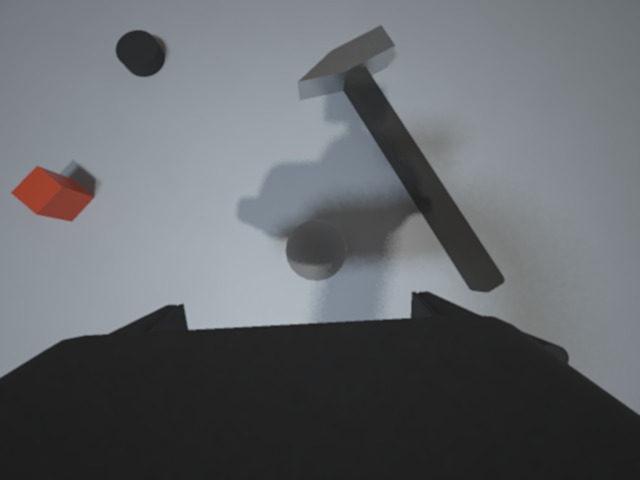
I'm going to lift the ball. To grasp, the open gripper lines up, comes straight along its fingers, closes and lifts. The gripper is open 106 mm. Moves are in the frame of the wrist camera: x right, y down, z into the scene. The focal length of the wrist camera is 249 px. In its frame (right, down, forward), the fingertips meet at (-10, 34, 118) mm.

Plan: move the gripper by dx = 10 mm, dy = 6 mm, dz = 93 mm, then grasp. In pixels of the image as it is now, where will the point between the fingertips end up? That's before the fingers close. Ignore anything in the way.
(320, 287)

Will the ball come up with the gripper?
No
